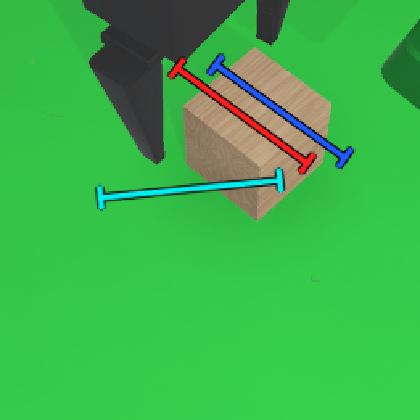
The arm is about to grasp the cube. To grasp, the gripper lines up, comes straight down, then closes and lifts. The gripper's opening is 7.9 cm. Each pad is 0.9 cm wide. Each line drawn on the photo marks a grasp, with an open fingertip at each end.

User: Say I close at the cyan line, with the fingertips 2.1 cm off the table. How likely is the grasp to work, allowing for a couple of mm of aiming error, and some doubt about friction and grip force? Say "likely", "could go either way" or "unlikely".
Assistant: unlikely
